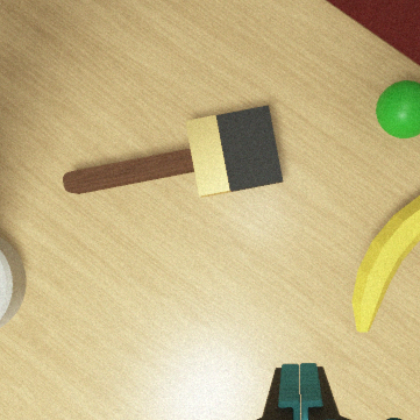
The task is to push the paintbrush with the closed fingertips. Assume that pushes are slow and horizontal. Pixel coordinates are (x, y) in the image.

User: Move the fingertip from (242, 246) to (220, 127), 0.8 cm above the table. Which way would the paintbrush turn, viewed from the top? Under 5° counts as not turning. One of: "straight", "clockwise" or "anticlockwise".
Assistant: anticlockwise

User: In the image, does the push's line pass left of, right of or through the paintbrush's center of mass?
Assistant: Right of it

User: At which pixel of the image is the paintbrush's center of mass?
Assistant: (199, 158)

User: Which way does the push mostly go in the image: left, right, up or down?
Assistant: up
